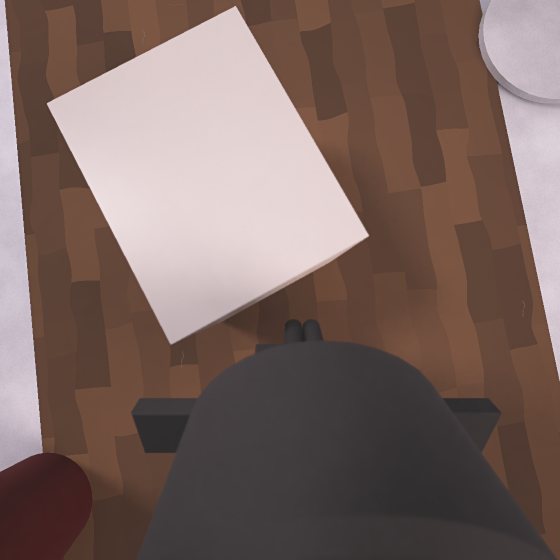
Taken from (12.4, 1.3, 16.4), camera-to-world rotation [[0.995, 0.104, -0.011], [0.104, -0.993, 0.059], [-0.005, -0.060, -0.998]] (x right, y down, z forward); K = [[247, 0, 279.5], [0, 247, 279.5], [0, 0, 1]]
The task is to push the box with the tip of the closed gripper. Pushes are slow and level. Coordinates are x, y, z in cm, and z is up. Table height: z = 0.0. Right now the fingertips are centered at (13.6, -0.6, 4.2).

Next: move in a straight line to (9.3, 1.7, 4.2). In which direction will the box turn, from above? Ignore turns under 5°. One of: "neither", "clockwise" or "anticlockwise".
clockwise

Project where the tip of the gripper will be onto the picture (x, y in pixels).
(219, 279)

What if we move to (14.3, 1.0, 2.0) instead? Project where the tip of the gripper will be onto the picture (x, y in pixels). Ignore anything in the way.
(314, 303)
